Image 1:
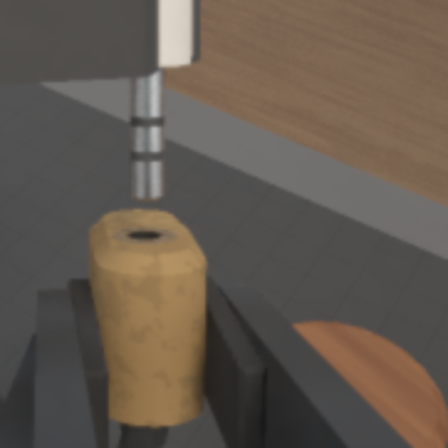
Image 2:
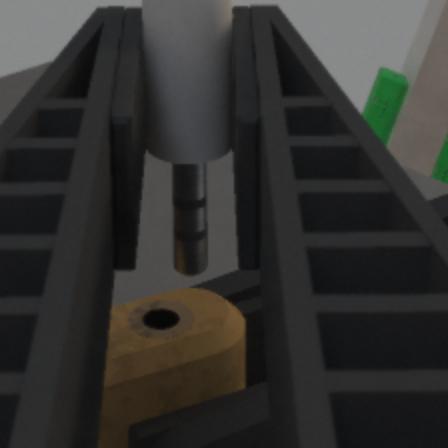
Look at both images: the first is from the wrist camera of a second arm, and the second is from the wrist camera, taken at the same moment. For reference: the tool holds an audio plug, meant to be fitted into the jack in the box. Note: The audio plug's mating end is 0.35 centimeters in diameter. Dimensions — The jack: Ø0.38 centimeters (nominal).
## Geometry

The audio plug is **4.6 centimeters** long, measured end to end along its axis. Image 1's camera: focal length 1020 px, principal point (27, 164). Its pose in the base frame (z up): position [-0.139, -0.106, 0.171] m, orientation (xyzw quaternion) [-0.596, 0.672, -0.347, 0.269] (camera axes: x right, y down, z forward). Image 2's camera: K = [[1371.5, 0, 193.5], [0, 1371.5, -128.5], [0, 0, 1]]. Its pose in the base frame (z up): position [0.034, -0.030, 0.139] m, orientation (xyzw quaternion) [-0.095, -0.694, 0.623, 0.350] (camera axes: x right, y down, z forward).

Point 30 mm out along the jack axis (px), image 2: (155, 43)
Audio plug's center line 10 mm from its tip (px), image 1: (147, 102)
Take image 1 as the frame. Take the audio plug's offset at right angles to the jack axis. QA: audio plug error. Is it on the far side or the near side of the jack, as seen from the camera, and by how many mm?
Near side, 3 mm
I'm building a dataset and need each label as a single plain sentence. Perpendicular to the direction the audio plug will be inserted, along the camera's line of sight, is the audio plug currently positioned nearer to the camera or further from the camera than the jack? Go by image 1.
It is positioned nearer to the camera.
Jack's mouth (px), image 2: (161, 319)
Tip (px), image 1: (147, 199)
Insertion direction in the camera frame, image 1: [0.02, 0.98, 0.19]
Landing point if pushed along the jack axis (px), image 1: (147, 244)
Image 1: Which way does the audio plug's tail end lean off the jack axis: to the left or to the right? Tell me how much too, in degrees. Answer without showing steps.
0 degrees
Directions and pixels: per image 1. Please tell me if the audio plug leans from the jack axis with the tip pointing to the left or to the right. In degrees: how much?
0 degrees
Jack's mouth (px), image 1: (144, 235)
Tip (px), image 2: (190, 270)
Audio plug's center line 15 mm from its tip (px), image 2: (188, 134)
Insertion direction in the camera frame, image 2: [0.01, 0.97, 0.26]
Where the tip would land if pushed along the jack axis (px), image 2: (191, 311)
